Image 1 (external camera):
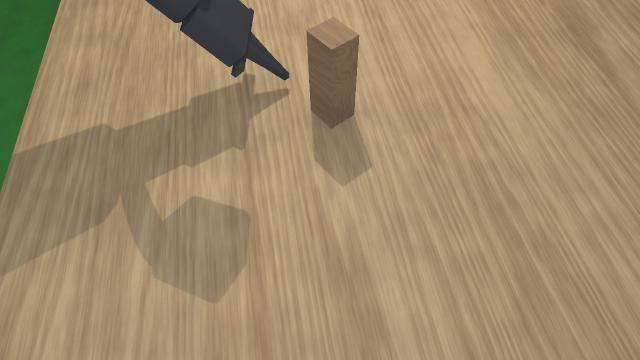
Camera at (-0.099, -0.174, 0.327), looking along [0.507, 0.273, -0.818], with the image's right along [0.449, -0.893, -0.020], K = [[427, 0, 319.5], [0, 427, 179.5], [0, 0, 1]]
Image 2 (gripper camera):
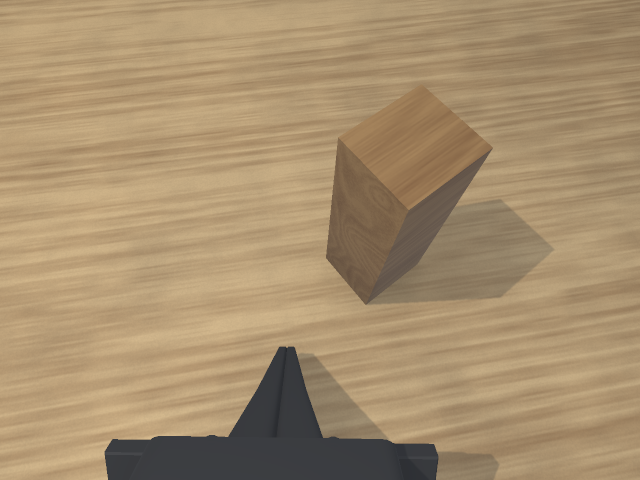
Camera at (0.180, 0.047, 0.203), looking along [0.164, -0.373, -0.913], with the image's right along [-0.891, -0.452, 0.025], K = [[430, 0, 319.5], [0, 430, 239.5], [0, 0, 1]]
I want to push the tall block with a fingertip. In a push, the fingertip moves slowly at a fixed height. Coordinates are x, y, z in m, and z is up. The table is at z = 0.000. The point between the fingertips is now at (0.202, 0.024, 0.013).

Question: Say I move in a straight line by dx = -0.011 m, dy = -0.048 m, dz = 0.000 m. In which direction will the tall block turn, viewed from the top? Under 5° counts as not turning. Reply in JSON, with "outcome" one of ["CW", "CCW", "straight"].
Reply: {"outcome": "straight"}

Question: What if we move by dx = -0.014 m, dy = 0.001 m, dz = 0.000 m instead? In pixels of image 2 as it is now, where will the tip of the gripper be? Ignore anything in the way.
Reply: (315, 371)

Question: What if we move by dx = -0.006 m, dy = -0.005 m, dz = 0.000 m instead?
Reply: (305, 350)
